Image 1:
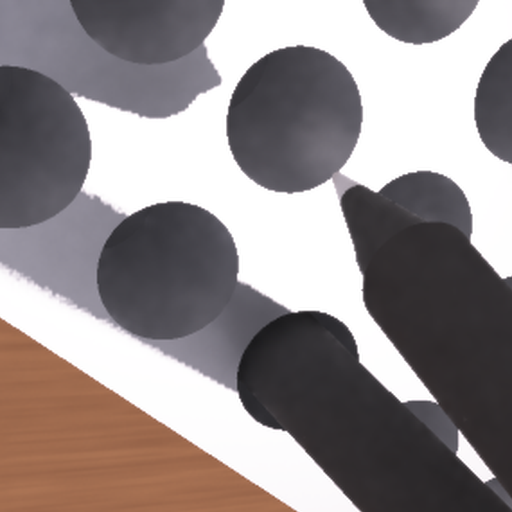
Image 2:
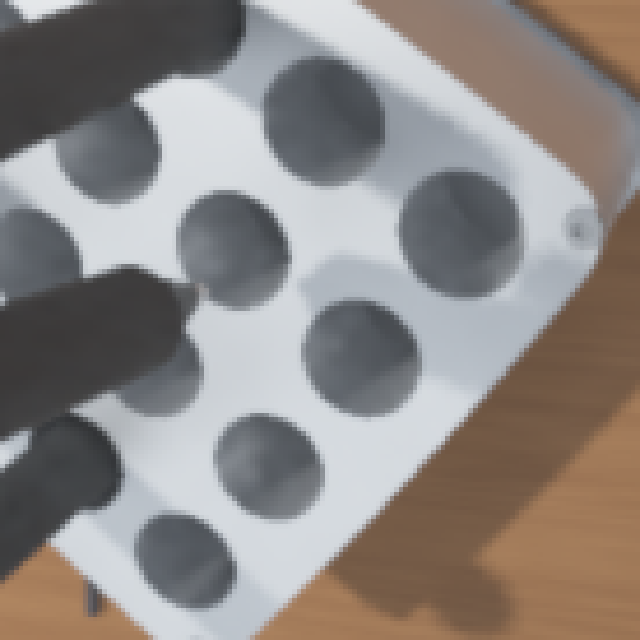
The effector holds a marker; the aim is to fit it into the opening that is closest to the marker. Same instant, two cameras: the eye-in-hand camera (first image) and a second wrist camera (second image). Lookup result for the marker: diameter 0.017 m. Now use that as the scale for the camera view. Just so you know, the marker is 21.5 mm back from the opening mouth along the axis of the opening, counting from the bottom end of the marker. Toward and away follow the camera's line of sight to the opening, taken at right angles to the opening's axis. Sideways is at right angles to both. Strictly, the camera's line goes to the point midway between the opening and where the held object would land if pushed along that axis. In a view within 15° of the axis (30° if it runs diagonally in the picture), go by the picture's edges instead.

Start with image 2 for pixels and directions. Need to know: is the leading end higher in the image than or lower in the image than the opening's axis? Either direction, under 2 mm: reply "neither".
neither
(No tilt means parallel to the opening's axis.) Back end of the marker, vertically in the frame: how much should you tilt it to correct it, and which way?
9°, down
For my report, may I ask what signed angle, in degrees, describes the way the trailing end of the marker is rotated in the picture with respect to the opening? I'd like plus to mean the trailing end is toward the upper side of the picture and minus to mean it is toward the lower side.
+9°
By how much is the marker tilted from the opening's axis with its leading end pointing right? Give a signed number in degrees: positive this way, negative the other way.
2
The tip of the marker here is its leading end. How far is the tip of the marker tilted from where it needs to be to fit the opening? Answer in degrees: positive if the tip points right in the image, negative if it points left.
+2°
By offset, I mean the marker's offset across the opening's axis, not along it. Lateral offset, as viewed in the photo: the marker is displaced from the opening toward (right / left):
Right
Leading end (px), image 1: (336, 177)
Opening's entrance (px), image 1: (296, 121)
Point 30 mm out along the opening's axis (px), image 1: (389, 197)
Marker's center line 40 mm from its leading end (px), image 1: (471, 341)
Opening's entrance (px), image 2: (232, 251)
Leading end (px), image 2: (203, 291)
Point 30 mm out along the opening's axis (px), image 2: (160, 309)
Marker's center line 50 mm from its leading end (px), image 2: (45, 354)
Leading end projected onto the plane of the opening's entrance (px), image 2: (252, 250)
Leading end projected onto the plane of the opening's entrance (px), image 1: (272, 123)
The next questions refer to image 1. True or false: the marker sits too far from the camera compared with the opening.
False
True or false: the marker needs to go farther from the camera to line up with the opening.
True
